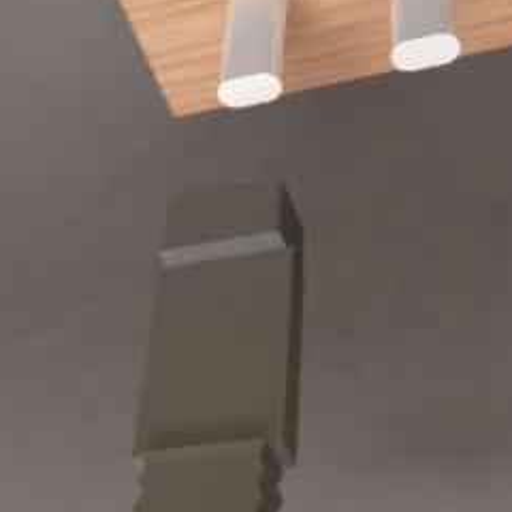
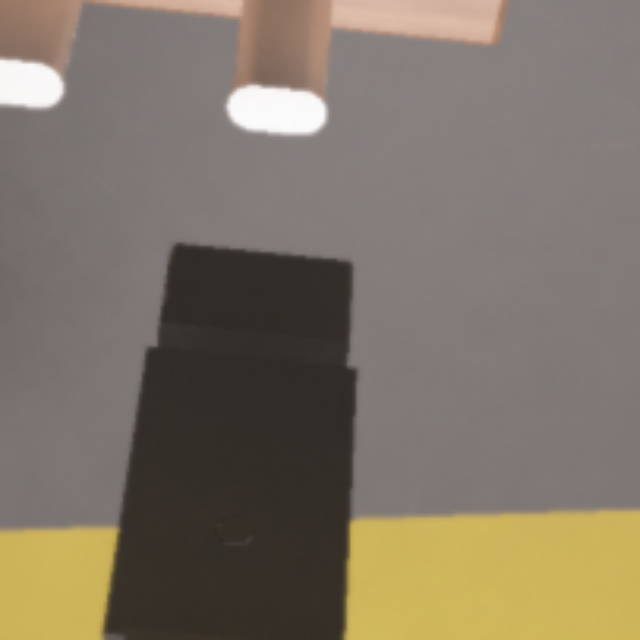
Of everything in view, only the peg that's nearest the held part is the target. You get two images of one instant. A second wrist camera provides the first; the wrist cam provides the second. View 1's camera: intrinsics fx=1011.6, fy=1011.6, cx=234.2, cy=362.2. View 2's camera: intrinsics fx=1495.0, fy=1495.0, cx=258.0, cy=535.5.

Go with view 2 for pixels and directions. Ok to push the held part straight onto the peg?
Yes. It's lined up and straight, so slide it straight on.
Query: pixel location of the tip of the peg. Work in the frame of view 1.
[249, 90]
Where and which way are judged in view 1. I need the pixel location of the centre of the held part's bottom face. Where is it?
[237, 216]
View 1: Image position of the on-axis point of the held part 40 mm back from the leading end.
[215, 437]
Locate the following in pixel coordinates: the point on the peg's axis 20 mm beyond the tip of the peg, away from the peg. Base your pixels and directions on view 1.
[241, 172]
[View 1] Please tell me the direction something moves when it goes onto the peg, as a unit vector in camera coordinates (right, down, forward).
[0.07, -0.81, 0.58]
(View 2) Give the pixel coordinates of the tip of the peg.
[276, 110]
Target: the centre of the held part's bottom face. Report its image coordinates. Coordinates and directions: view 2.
[258, 296]
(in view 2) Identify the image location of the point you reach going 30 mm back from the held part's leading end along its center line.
[234, 533]
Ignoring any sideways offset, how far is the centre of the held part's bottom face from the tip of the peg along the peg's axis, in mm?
29.7 mm
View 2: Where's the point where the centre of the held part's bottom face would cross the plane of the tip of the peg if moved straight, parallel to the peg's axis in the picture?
[276, 110]
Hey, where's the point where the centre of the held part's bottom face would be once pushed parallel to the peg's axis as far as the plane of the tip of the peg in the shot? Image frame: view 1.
[249, 90]
